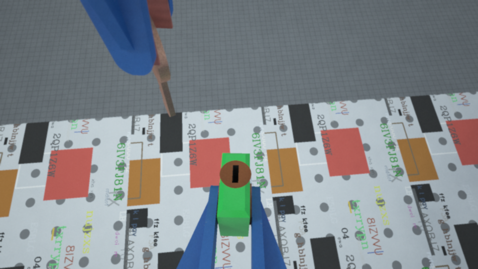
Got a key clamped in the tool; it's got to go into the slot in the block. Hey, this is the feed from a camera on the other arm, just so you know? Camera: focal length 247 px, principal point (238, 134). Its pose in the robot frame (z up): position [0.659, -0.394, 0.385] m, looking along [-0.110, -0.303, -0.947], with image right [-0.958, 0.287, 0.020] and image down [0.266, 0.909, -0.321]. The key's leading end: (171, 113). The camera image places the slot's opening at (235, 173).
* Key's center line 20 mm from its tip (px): (159, 73)
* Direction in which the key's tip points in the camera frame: [-0.03, 0.60, 0.80]
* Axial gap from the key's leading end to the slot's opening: 28.0 mm
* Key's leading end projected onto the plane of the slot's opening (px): (183, 154)
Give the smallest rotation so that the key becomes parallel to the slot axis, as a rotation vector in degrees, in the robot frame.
[3, 1, 0]
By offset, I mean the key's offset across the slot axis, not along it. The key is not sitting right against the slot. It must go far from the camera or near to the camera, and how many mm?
Near to the camera, by 16.4 mm.
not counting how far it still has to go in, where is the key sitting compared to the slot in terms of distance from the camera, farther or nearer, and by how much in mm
farther, 16.4 mm
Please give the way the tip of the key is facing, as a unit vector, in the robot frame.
[0.10, 0.29, -0.95]
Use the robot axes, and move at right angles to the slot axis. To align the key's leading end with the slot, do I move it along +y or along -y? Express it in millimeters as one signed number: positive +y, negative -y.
17.2
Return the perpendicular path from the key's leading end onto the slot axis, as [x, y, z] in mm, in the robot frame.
[-21.4, 17.2, 4.4]
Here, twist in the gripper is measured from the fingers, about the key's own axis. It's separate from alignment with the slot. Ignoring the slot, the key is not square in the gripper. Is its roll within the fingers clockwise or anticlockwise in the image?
Anticlockwise
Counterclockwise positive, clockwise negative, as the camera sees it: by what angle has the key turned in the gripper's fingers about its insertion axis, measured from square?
30°
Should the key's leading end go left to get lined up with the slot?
No
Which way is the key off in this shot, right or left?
It's off to the left.
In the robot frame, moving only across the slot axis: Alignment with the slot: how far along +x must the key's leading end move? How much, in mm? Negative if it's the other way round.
-21.4
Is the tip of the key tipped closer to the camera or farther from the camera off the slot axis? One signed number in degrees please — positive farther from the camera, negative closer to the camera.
3
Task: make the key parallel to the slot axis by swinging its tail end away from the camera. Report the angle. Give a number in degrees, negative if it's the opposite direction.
3
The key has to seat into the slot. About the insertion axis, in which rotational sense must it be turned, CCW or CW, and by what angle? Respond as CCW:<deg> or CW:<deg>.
CW:30
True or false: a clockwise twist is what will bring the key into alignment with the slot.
True
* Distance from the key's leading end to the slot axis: 27.8 mm
